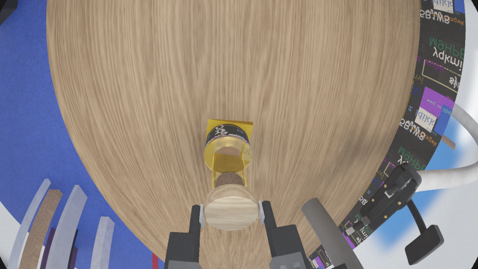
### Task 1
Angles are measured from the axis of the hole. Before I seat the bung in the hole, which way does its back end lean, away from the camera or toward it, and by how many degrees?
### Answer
Toward the camera, by 6 degrees.

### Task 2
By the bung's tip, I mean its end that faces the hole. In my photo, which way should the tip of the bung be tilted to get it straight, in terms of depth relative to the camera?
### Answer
Toward the camera

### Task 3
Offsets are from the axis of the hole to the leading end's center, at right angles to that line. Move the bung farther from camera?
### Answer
Yes
